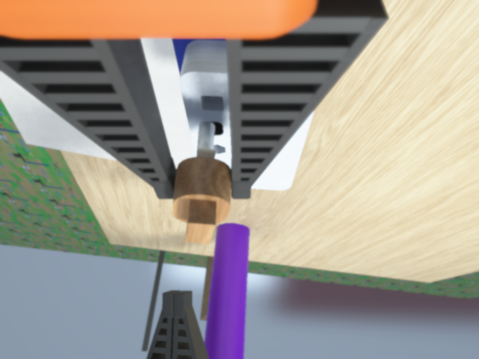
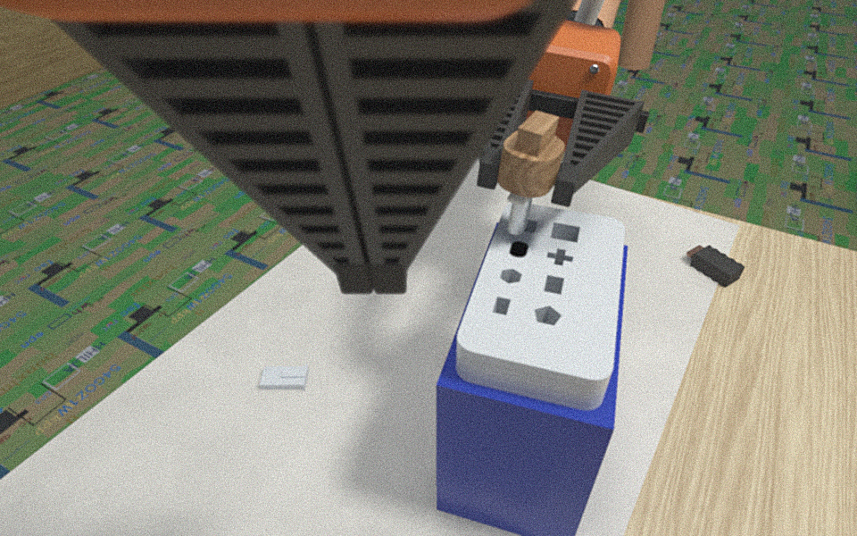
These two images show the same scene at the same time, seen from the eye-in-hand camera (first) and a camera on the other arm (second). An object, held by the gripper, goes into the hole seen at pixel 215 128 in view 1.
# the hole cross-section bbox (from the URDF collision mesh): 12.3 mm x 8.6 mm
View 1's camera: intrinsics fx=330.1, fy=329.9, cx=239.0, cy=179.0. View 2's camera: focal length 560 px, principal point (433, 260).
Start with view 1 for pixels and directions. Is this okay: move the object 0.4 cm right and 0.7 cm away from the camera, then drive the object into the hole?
Not yet. Tilt the object's back end 4° left and 4° away from the camera, pivoting on its tip. Twist it 11° counterclockwise, as seen from its back end. Then make that move, and guide it straight in.
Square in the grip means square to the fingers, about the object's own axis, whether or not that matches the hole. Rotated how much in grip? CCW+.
-11°
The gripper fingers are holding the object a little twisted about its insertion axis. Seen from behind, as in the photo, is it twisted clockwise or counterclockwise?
Clockwise
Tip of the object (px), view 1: (206, 128)
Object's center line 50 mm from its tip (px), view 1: (200, 223)
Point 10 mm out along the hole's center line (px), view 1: (213, 144)
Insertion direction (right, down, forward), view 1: [0.07, -0.88, 0.46]
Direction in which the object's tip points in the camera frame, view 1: [0.00, -0.86, 0.51]
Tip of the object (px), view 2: (516, 228)
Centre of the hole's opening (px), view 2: (518, 249)
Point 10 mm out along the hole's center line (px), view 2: (521, 232)
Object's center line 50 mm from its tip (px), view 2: (537, 132)
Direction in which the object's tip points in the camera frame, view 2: [-0.08, 0.78, 0.63]
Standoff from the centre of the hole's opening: 0.6 cm
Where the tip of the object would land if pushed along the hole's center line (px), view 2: (515, 238)
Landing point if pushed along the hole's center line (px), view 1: (207, 119)
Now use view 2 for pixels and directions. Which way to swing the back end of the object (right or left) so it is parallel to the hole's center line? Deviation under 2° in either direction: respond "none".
Left
